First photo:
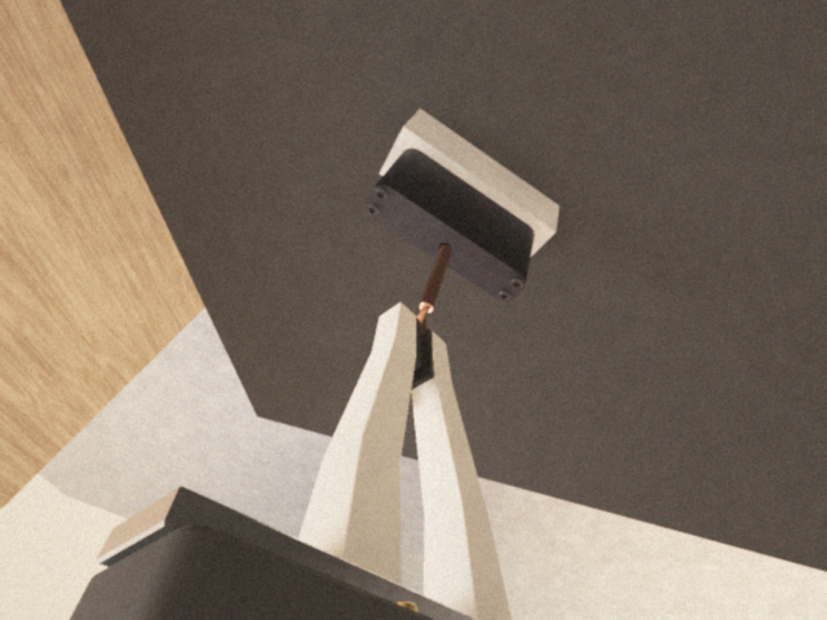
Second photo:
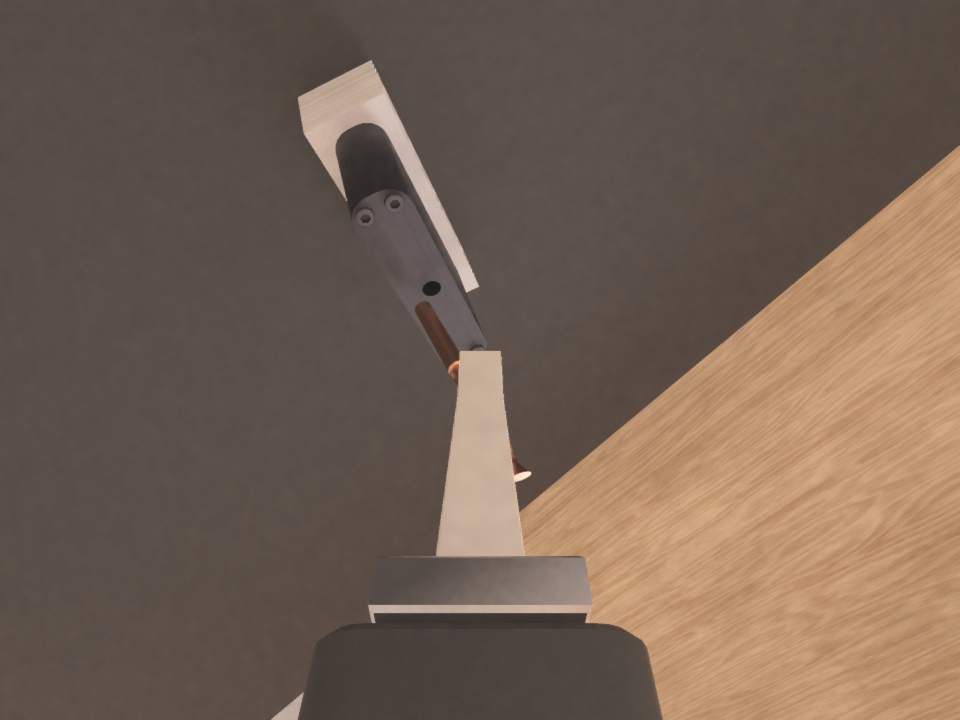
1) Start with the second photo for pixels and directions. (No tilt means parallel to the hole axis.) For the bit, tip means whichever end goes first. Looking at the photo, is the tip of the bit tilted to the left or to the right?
To the left.
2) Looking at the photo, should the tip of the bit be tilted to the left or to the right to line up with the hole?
To the right.
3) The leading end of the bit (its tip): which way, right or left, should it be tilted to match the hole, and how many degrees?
Right, 7°
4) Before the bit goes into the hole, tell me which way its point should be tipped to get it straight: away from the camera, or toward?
Toward
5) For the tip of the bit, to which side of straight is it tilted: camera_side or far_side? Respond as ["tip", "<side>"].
["tip", "far_side"]
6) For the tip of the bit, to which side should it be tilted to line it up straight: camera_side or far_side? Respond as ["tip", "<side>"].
["tip", "camera_side"]
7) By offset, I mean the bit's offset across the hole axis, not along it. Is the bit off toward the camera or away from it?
away
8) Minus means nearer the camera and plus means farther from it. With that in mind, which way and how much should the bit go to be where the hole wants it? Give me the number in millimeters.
-1.3 mm
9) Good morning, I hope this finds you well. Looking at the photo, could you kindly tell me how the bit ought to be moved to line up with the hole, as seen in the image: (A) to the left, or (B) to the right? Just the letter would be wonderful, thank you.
B
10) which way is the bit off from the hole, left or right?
left
